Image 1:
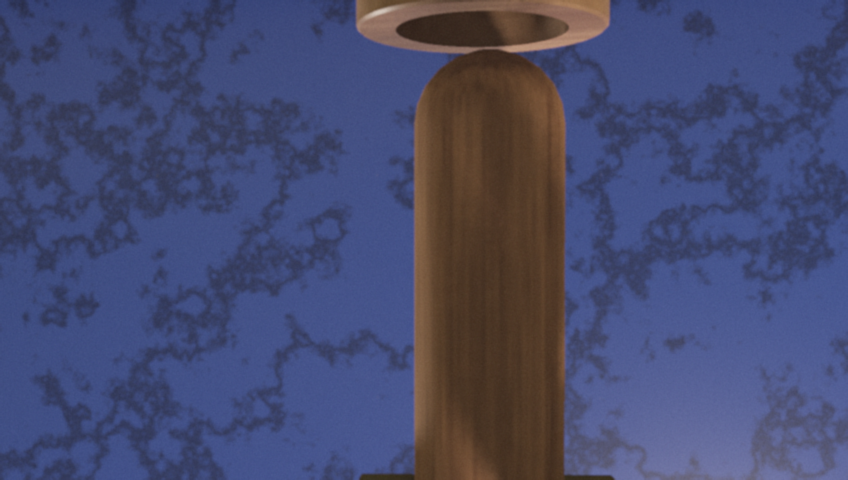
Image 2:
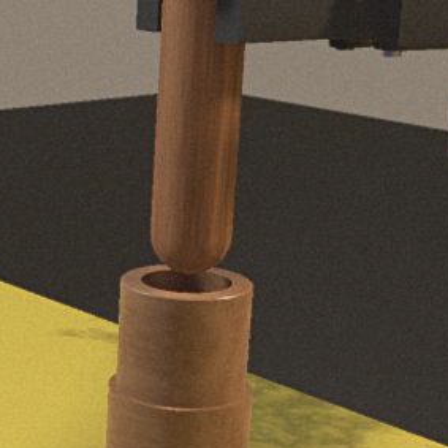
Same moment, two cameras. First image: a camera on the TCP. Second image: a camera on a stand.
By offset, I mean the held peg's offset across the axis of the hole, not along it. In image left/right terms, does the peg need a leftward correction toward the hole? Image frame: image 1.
Yes
